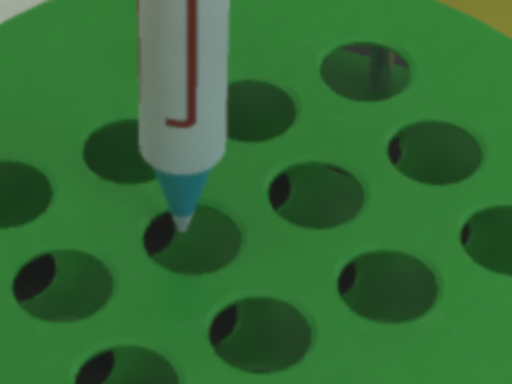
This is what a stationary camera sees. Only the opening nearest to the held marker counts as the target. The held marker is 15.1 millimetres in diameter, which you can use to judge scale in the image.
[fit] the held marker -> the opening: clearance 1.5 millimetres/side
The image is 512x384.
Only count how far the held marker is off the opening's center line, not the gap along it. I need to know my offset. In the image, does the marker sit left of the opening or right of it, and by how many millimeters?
Left of it, 2 mm
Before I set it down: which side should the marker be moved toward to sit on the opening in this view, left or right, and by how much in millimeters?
Right, 2 millimeters
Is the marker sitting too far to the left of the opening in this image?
Yes
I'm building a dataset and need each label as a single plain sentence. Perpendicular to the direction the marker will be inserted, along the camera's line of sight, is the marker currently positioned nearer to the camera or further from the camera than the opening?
It is positioned further from the camera.
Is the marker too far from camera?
Yes
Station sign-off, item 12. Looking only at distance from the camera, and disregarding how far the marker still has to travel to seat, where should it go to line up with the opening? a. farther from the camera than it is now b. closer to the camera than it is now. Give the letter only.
b
